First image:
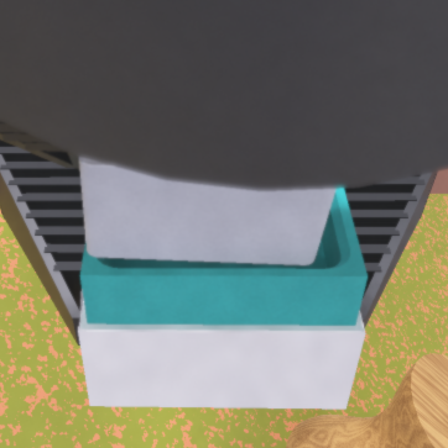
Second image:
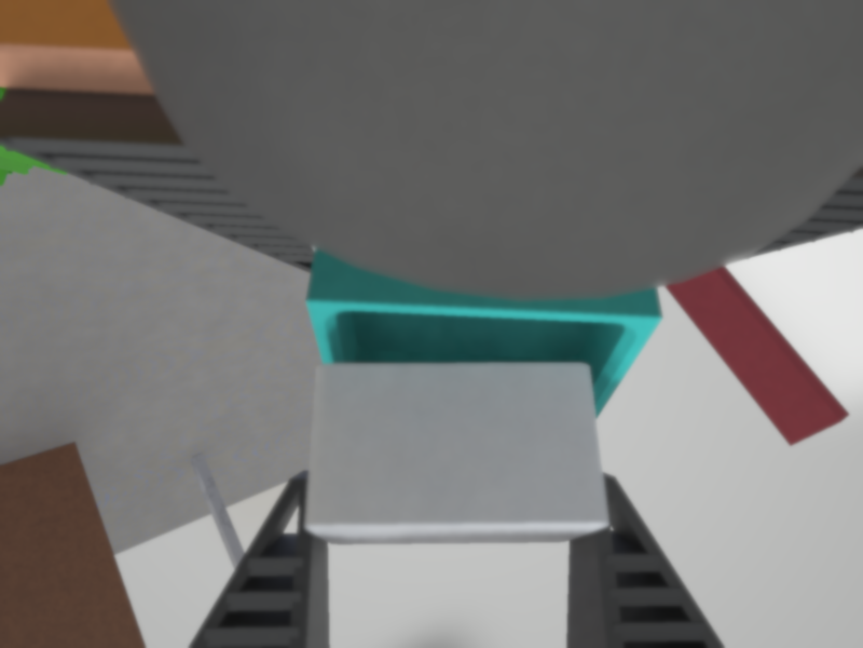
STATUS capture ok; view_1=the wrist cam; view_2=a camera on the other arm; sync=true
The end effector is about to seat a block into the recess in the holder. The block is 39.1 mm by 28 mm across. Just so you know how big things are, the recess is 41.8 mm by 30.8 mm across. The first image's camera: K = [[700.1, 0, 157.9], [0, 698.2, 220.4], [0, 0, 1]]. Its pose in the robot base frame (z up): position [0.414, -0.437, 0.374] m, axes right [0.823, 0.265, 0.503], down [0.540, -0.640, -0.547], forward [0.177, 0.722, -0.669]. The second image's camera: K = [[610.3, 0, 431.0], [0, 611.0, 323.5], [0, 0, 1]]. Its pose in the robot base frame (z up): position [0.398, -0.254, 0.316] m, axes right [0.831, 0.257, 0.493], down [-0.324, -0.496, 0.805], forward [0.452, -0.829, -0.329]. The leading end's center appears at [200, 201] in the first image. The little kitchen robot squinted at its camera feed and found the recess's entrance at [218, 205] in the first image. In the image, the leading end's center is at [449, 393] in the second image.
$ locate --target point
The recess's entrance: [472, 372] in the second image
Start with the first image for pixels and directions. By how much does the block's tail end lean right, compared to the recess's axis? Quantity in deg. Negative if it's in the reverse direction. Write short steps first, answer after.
Leading end at [200, 201]
10 mm back along its center line: [203, 161]
If it were straight, that would be at [200, 157]
The difference has a component of 3.4 px right
At about 5.8 px/mm, that's 3.4 / 5.8 = 0.6 mm
Its tail end leans asin(0.6 / 10) = 3° that way, so its leading end points left
Answer: 3
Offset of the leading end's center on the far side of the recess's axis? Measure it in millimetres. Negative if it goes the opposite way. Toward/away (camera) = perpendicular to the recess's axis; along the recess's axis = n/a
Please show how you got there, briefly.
The first image: leading end at [200, 201], recess at [218, 205]
The second image: leading end at [449, 393], recess at [472, 372]
Let g be the gap along the axis, d the offset away from the first image's camera, and s the offset to the right in the first image
s ≈ -3.5 mm
In the first image it looks 0.6 mm out along the axis: 0.77 g + 0.64 d + 0.01 s = 0.6
In the second image it looks 3.5 mm out along the axis: 0.89 g - 0.45 d + 0.05 s = 3.5
Solving: g = 2.9 mm, d = -2.5 mm
Answer: -2.5
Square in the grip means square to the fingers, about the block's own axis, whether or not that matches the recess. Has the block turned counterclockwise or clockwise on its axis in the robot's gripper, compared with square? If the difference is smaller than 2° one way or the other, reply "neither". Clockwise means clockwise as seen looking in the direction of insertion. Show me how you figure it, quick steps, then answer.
Across its leading end, its midline runs from [93, 197] to [306, 205]
Square in the fingers, that would run from [93, 197] to [306, 205]
So it's rolled about 0°
Answer: neither
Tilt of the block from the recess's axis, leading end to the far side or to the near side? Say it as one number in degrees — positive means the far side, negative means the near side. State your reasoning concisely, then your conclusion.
Leading end at [200, 201]
10 mm back along its center line: [203, 161]
If it were straight, that would be at [200, 157]
The difference has a component of 4.2 px to the near side
At about 3.42 px/mm, that's 4.2 / 3.42 = 1.2 mm
Its tail end leans asin(1.2 / 10) = 7° that way, so its leading end points to the far side
Answer: 7
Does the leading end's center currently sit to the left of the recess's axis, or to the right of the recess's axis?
left
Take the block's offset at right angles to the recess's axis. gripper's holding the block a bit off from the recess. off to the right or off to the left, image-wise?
to the left
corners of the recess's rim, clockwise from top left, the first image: [114, 157], [319, 156], [345, 263], [100, 262]
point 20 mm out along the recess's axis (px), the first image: [222, 114]
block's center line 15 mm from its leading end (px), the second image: [451, 488]
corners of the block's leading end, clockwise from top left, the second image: [314, 363], [592, 362], [552, 416], [337, 417]
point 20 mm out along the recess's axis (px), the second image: [472, 496]
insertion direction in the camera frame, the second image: [0.04, -0.85, 0.52]
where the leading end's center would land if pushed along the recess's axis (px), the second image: [449, 377]
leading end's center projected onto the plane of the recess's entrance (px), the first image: [199, 213]
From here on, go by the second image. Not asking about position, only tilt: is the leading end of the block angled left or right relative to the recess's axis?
left
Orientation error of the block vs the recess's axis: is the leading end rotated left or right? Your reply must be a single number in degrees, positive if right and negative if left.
-3
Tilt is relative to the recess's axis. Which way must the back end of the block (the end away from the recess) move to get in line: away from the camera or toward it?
Toward it
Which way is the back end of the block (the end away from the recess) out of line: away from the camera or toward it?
Away from the camera
